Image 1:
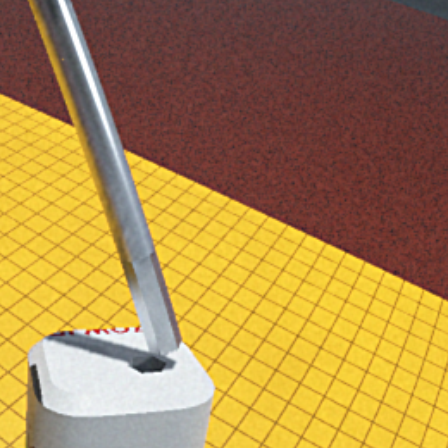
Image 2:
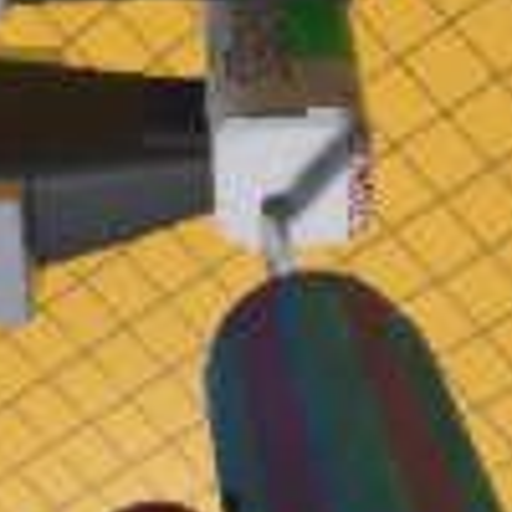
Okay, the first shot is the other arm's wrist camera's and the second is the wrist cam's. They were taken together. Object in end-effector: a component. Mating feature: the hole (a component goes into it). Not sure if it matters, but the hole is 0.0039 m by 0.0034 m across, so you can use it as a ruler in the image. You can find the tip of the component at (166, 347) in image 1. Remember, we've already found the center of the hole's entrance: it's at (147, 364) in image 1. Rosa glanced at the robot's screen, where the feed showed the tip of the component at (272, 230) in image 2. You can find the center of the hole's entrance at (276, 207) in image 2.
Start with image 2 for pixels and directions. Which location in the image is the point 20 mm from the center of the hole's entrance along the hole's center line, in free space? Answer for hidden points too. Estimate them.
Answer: (290, 325)

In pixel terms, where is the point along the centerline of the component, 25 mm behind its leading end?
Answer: (291, 298)

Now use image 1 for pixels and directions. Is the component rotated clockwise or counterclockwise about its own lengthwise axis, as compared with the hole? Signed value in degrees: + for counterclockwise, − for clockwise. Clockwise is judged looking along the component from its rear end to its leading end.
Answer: -3

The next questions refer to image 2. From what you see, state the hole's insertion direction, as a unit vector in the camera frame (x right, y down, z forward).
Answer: [-0.01, -0.58, 0.82]

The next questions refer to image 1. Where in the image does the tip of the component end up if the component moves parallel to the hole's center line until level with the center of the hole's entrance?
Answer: (164, 366)

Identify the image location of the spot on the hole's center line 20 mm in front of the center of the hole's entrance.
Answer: (162, 154)

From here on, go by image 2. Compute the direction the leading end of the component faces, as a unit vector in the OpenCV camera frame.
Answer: [0.00, -0.26, 0.97]

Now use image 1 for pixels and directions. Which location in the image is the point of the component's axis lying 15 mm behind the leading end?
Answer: (120, 201)

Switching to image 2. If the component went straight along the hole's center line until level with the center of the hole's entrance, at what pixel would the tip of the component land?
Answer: (271, 219)

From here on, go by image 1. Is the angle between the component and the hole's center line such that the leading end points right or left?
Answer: right
